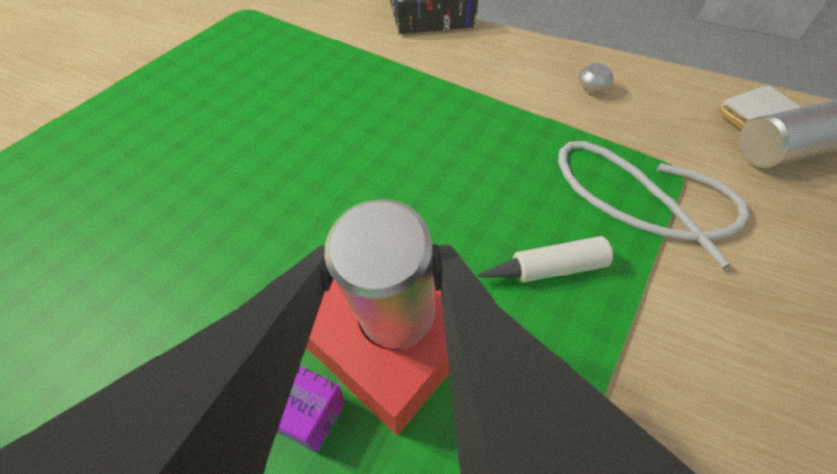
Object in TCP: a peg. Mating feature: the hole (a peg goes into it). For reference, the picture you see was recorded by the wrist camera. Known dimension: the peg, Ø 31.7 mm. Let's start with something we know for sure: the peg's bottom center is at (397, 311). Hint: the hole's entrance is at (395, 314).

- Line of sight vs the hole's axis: 27°
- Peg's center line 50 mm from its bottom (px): (384, 266)

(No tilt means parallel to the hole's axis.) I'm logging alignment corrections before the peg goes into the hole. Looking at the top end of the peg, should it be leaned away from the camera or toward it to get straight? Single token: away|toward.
away

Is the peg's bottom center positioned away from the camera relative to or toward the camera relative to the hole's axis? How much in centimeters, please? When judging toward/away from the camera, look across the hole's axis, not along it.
Toward, 0.02 cm
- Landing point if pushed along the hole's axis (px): (397, 314)
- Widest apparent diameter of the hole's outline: 75 px
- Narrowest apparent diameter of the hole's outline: 67 px

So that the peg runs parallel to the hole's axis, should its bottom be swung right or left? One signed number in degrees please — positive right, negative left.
-4

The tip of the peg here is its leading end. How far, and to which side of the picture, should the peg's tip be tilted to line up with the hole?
4° to the left

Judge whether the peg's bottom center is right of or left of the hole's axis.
Right

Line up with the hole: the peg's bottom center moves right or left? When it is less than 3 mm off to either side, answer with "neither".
neither
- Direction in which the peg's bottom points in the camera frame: [0.05, 0.44, 0.90]
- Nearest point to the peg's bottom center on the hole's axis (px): (394, 311)
